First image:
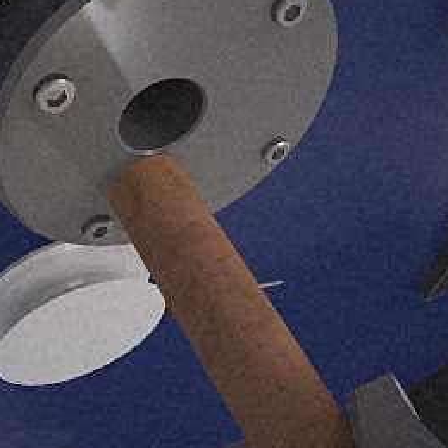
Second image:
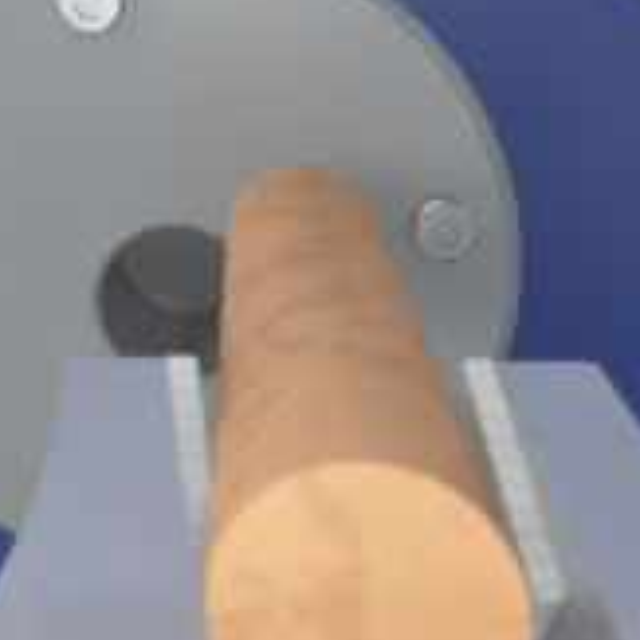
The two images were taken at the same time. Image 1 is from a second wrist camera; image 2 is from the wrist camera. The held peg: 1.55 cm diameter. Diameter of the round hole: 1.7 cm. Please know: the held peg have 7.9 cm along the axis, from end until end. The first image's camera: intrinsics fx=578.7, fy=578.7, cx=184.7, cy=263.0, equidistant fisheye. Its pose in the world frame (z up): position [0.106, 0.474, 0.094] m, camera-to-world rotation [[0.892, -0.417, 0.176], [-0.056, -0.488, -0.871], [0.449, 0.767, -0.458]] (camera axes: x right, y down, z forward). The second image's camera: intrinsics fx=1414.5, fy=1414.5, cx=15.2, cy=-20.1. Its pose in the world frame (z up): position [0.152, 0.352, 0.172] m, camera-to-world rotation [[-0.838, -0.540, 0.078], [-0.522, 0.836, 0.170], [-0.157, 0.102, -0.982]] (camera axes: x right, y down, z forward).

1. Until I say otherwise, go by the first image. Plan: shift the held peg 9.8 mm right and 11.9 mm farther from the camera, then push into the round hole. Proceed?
Not yet. That move goes the wrong way. Swing the held peg's tail end 2° closer to the camera, pivoting on its tip. Shift the held peg 9.8 mm right and 11.9 mm closer to the camera. Then guide it straight in.
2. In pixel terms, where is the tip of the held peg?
(143, 183)
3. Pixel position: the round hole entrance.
(163, 118)
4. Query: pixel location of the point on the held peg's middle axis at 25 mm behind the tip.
(206, 283)
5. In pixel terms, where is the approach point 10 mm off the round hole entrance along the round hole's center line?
(188, 154)
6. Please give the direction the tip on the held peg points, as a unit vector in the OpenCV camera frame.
[-0.48, -0.77, 0.42]
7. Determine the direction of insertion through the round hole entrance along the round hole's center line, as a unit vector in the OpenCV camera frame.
[-0.45, -0.77, 0.46]
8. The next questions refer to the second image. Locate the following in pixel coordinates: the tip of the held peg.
(302, 237)
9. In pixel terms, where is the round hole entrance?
(177, 307)
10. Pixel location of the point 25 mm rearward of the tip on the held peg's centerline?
(314, 306)
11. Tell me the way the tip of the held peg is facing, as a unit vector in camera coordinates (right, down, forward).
[0.16, -0.06, 0.99]
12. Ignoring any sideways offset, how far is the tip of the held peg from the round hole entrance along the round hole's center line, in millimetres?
1.4 mm
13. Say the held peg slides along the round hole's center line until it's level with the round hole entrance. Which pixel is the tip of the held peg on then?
(302, 233)
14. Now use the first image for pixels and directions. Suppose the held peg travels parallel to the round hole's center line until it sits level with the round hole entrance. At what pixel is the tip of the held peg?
(140, 178)
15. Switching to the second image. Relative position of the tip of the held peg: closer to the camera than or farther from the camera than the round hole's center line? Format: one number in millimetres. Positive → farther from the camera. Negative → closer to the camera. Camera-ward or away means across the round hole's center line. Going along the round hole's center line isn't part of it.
-8.4
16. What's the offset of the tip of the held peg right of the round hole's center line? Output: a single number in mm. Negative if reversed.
12.9
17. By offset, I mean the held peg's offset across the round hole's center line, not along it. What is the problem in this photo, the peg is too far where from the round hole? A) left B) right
B
